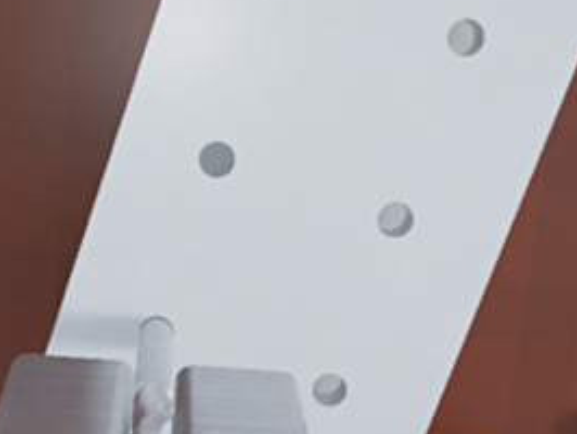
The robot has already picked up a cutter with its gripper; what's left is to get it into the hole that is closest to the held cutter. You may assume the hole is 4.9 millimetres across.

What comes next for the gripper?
It's lined up and straight, so push it straight in.
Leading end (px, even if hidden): (156, 334)
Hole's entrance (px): (156, 333)
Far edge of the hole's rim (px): (155, 350)
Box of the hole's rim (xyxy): [138, 315, 174, 350]
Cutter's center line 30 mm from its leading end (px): (151, 413)
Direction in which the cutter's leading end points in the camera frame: [0.02, -0.19, 0.98]
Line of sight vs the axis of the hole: 17°
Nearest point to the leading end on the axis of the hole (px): (156, 335)
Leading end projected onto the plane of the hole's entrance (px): (156, 332)
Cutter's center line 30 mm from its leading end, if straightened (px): (151, 414)
